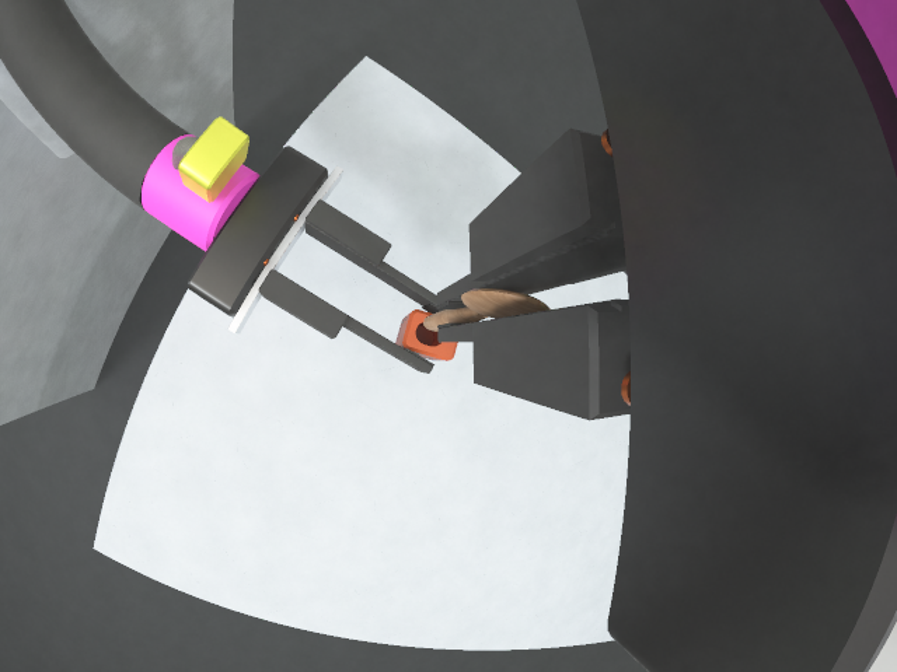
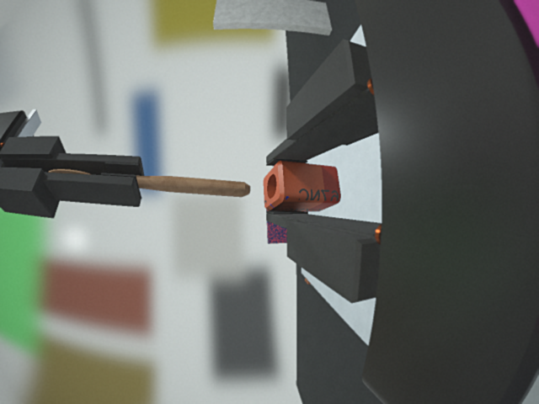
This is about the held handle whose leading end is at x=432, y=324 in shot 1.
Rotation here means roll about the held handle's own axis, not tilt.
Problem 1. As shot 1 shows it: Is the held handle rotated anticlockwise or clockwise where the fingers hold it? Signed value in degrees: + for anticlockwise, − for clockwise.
-19
